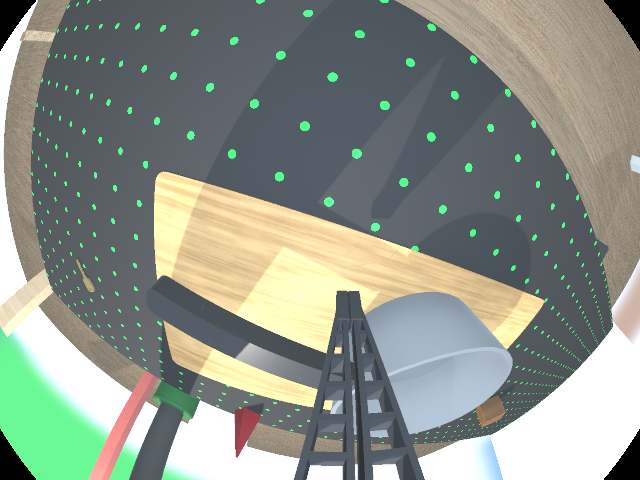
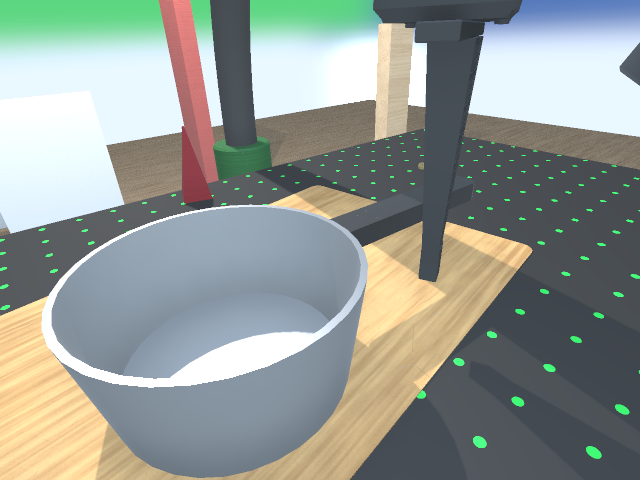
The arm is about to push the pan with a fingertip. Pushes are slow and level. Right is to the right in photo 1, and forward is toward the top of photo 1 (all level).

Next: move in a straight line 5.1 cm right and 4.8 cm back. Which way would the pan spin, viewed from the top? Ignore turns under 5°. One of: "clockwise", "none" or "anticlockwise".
clockwise
